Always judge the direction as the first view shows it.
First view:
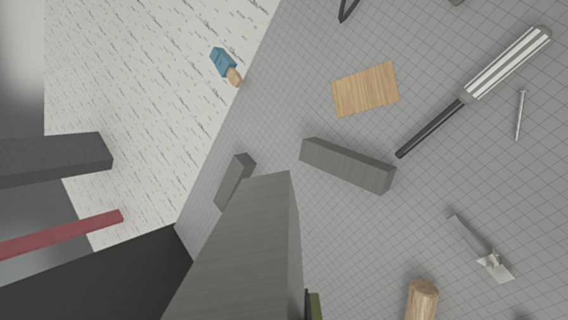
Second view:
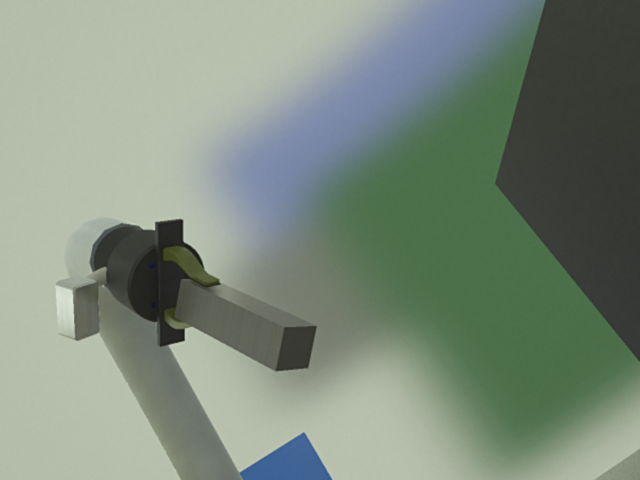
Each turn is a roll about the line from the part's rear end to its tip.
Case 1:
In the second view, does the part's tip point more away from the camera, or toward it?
toward
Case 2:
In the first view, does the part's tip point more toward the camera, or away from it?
away
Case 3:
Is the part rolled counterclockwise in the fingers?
yes
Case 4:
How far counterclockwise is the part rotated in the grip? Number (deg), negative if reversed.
+12
